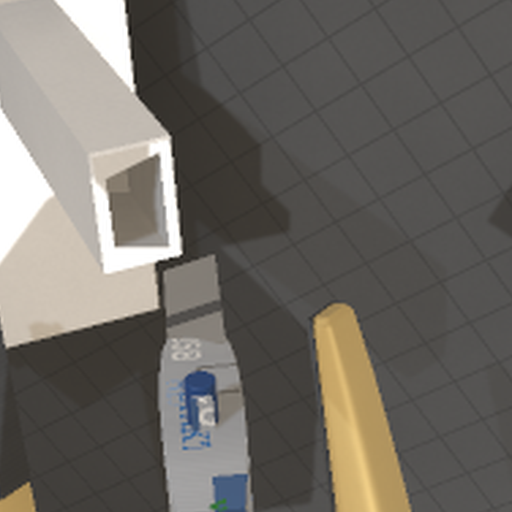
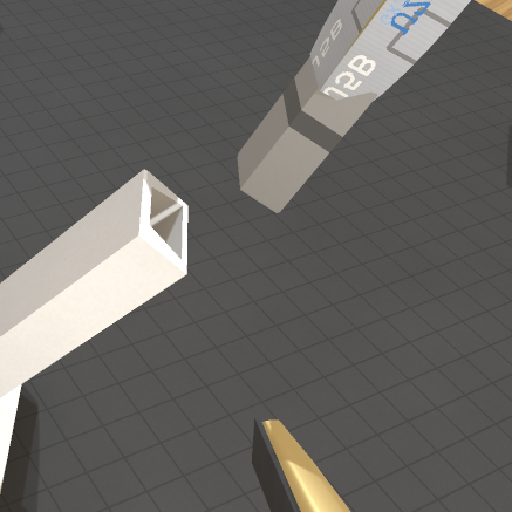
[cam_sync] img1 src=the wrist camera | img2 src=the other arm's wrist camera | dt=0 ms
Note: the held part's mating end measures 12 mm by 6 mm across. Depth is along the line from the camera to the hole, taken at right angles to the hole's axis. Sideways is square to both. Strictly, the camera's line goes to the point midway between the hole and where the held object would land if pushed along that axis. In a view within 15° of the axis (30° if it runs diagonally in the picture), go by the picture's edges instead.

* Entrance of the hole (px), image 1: [137, 207]
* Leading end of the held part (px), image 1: [192, 300]
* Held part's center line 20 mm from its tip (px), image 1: [200, 392]
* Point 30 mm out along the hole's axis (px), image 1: [222, 324]
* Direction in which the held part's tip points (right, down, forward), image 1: [-0.05, -0.51, 0.86]
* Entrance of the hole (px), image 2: [166, 218]
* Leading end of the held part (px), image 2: [256, 181]
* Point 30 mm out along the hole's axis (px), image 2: [331, 98]
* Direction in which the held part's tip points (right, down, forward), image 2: [-0.42, 0.63, 0.65]
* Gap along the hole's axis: 16.3 mm
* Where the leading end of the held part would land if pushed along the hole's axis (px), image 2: [170, 241]
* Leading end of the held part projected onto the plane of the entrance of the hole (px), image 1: [148, 239]
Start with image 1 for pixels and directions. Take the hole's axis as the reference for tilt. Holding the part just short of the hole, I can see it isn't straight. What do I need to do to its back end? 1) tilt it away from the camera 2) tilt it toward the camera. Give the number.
1
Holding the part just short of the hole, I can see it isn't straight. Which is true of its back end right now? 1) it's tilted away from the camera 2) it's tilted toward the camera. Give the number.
2
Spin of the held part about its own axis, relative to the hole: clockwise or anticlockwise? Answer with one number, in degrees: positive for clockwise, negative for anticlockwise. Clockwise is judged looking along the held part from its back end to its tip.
1
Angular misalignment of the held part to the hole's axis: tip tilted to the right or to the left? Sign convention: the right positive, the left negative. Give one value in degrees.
14
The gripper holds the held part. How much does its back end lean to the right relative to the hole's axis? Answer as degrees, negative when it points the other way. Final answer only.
-14
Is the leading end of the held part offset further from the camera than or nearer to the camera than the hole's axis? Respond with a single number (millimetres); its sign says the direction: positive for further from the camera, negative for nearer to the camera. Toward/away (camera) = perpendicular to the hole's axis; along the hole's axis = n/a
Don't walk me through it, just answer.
4.7
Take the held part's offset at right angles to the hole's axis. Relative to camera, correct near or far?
Near
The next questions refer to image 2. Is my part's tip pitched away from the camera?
Yes.
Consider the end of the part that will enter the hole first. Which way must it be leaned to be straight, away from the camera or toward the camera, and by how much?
Toward the camera, 6°
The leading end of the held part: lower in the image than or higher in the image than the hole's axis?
Lower
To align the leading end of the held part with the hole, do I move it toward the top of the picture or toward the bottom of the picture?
Up
